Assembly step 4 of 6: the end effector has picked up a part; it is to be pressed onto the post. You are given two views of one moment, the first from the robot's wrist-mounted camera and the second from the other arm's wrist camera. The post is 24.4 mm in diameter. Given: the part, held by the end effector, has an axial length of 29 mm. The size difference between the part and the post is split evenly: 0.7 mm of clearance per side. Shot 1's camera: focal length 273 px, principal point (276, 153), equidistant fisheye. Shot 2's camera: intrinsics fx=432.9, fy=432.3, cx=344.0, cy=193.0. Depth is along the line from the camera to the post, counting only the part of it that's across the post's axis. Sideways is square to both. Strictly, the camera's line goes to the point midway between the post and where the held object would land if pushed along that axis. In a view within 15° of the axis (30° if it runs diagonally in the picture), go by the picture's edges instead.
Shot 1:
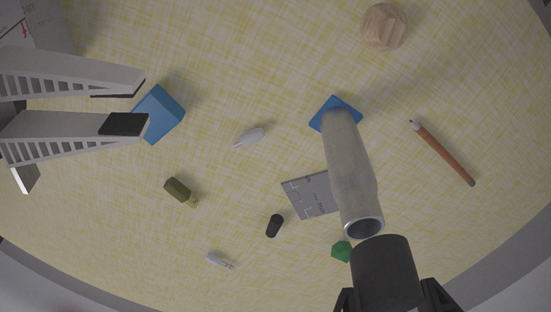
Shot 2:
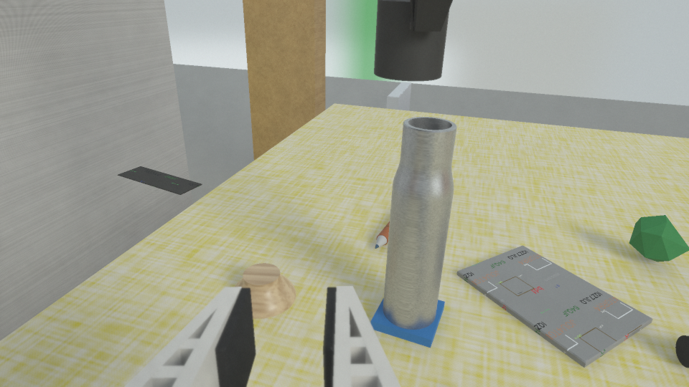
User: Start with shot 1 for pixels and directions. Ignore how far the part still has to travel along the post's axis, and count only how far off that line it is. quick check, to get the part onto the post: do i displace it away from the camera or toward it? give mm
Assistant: away from the camera, 11.8 mm
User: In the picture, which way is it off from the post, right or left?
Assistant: right
